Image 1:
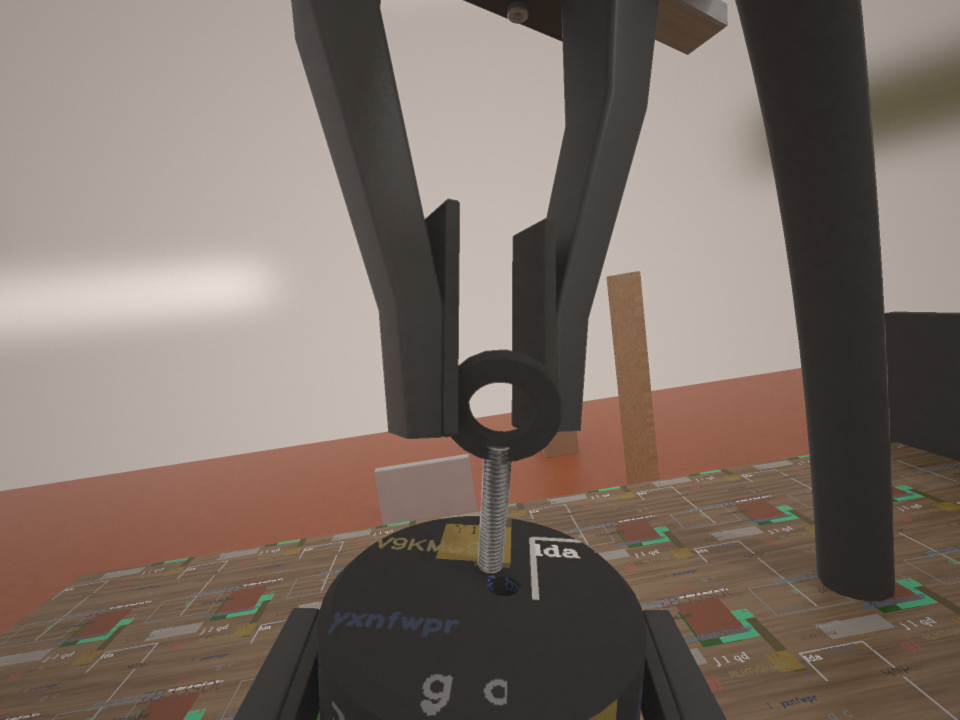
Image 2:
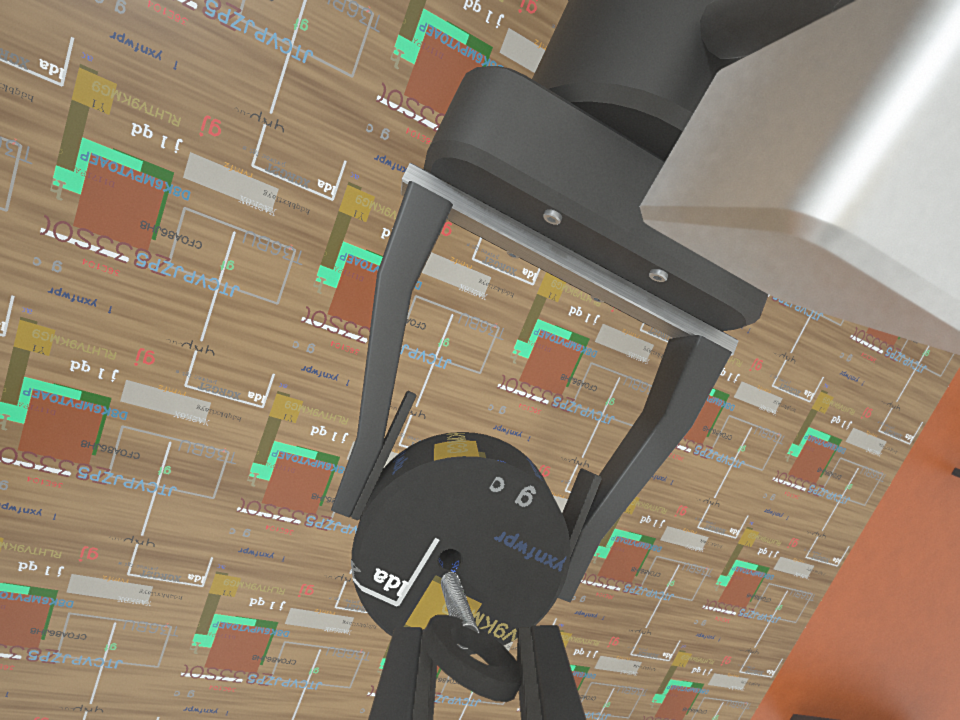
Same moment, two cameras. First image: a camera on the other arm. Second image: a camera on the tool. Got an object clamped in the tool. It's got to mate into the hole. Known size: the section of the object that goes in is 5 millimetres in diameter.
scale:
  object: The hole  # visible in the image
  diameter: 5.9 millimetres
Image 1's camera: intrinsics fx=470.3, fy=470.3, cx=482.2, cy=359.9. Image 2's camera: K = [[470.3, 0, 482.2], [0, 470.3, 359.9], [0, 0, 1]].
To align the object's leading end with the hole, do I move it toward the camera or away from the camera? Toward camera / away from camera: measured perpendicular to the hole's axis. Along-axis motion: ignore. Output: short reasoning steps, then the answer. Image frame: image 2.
Image 2: tip at [450, 581], hole at [450, 560]
Image 1: tip at [490, 564], hole at [503, 584]
Let g be the gap along the axis, d the offset away from image 2's camera, and s the offset to the right in image 2
s ≈ -0.2 mm
In image 2 it looks 5.0 mm out along the axis: 0.55 g + 0.84 d = 5.0
In image 1 it looks 3.4 mm out along the axis: 0.83 g + 0.48 d - 0.29 s = 3.4
Solving: g = 0.9 mm, d = 5.3 mm
Answer: Toward

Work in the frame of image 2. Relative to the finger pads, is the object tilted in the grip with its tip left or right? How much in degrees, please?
Left, 10 degrees

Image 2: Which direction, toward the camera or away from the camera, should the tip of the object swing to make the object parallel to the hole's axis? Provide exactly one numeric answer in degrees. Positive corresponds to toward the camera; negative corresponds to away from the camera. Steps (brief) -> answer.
Tip at [450, 581]
30 mm back along its center line: [468, 641]
If it were straight, that would be at [453, 680]
The difference has a component of 33.5 px toward the camera
At about 4.49 px/mm, that's 33.5 / 4.49 = 7.5 mm
Its tail end leans asin(7.5 / 30) = 14° that way, so its tip points away from the camera
Answer: 14

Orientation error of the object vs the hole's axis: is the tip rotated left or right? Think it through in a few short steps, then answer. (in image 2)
Tip at [450, 581]
30 mm back along its center line: [468, 641]
If it were straight, that would be at [453, 680]
The difference has a component of 16.4 px right
At about 5.19 px/mm, that's 16.4 / 5.19 = 3.2 mm
Its tail end leans asin(3.2 / 30) = 6° that way, so its tip points left
Answer: Left
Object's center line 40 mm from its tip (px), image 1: [503, 379]
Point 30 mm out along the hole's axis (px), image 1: [508, 426]
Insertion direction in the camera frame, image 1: [-0.02, 0.99, 0.15]
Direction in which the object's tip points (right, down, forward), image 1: [-0.05, 0.91, 0.41]
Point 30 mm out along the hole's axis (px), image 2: [453, 652]
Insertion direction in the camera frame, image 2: [-0.09, -0.18, 0.98]
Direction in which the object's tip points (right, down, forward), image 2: [-0.19, 0.08, 0.98]
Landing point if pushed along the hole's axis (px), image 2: [450, 579]
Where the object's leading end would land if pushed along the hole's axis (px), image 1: [490, 568]

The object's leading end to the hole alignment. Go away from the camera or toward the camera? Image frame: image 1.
Toward

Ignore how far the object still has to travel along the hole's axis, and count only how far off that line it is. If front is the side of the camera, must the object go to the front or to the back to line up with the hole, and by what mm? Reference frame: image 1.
To the front, 4.7 mm.
